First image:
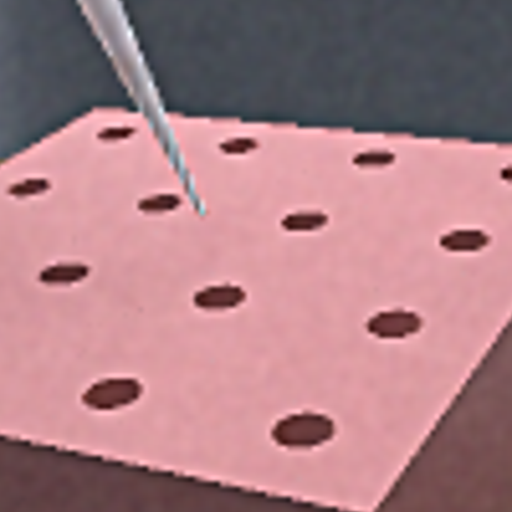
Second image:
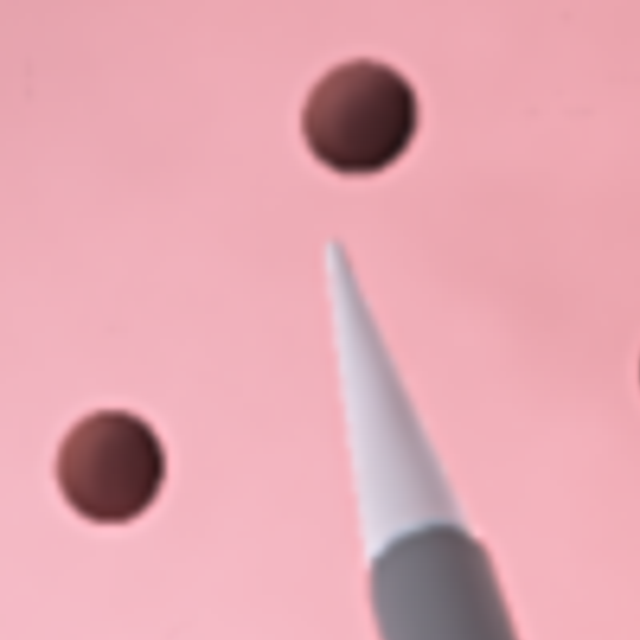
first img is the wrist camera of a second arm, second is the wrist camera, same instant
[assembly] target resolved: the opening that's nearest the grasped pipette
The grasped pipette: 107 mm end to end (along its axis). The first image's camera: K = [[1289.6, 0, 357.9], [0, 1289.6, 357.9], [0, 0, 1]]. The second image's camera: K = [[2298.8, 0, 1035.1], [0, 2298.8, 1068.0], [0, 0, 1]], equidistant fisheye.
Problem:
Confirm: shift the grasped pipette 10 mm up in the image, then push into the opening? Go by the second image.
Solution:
No. Swing the grasped pipette's back end 15 degrees left and 28 degrees up in the image, pivoting on its tip. Then make that move, and slide it straight in.
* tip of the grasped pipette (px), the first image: x=203, y=216
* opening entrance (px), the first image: x=219, y=297
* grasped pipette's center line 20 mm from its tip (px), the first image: x=148, y=102
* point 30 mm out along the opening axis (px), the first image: x=193, y=115
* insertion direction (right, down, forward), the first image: [0.07, 0.86, 0.50]
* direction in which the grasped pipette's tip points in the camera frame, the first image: [0.43, 0.90, 0.08]
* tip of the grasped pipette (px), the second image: x=334, y=247
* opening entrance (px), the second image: x=360, y=117
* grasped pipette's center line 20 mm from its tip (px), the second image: x=374, y=388
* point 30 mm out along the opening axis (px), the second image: x=271, y=68
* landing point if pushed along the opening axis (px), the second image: x=360, y=253
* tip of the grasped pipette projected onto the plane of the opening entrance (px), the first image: x=211, y=272
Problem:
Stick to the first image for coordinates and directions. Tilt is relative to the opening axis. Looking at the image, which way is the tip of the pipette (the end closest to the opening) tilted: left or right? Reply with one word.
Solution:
right
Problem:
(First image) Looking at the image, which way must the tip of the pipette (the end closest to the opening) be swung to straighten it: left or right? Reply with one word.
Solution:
left
